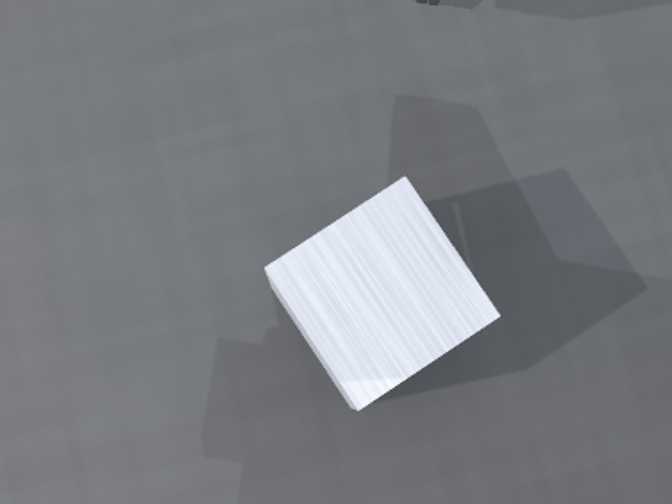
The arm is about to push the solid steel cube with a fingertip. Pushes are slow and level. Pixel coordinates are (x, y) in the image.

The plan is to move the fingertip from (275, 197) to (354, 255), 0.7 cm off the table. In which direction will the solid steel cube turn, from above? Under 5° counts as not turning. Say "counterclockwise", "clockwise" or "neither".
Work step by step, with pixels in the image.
In the image, it goes mostly right.
The center of mass is at (375, 300). Projected to the push's height, it's at (372, 305).
The push's line passes above the center of mass.
Pushing right, above the center of mass, turns it clockwise.
Answer: clockwise
